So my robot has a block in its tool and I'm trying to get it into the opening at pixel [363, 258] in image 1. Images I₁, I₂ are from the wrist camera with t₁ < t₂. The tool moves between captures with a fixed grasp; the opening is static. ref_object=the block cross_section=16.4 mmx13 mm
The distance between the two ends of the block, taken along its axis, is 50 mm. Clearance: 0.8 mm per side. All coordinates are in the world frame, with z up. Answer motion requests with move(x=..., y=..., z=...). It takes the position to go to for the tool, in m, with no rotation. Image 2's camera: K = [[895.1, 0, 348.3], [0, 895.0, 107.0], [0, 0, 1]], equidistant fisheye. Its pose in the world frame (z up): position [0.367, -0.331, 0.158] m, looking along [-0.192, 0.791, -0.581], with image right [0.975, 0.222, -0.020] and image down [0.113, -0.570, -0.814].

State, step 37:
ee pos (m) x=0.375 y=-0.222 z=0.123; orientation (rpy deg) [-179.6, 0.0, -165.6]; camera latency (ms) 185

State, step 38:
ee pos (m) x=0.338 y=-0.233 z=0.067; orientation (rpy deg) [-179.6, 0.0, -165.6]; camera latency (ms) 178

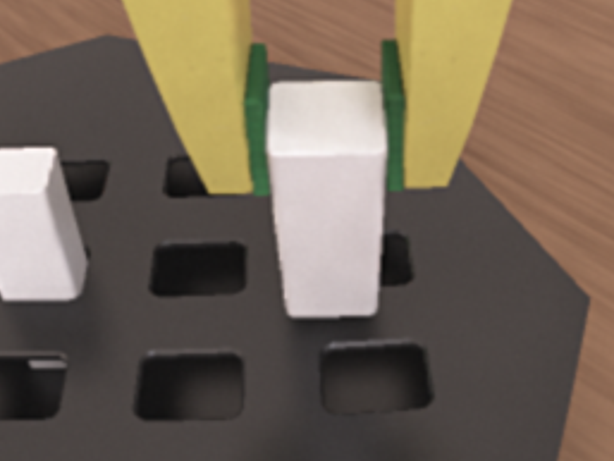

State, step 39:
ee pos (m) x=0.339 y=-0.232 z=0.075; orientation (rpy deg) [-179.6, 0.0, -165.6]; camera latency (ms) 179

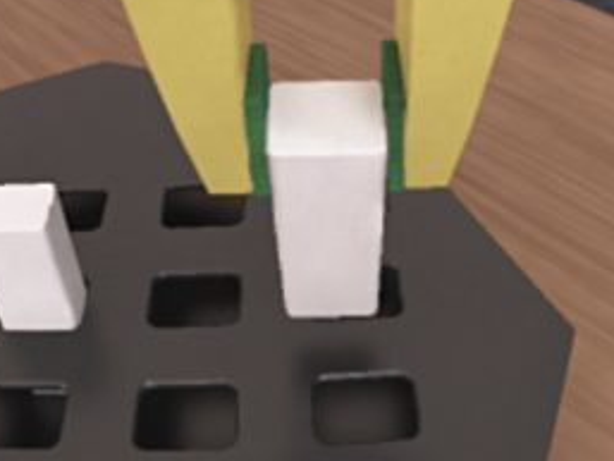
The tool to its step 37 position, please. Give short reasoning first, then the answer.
Now at x=0.339 y=-0.232 z=0.075
Move by x=0.036 y=0.010 z=0.048
x: 0.339 + 0.036 = 0.375
y: -0.232 + 0.010 = -0.222
z: 0.075 + 0.048 = 0.123
So: move(x=0.375, y=-0.222, z=0.123)

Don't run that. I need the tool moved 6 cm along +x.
move(x=0.399, y=-0.232, z=0.075)
